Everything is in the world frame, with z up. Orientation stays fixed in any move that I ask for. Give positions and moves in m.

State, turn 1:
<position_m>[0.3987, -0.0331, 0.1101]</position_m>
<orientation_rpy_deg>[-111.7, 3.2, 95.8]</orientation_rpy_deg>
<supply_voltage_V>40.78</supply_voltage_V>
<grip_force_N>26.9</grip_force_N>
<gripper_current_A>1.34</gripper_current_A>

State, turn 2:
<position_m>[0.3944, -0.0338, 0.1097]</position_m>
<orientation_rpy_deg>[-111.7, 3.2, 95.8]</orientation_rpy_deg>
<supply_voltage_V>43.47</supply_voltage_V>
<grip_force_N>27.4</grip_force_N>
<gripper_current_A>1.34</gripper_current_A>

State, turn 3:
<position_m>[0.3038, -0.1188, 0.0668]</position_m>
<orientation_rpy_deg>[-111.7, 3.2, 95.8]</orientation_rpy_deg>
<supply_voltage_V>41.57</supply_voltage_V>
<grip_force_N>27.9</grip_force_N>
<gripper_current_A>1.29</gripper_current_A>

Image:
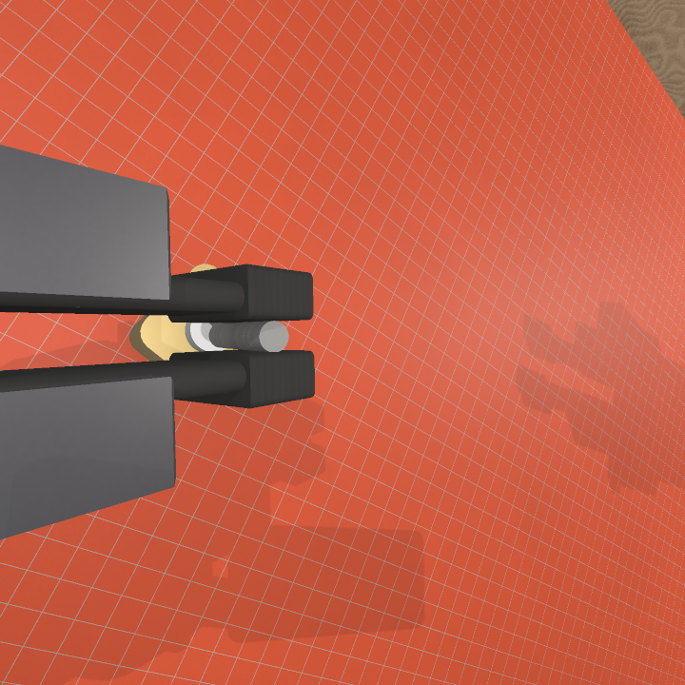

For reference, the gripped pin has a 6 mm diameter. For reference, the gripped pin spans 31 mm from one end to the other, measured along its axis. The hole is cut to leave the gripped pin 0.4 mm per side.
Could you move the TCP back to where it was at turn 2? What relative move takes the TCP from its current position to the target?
[0.0906, 0.0850, 0.0429]
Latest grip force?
27.9 N
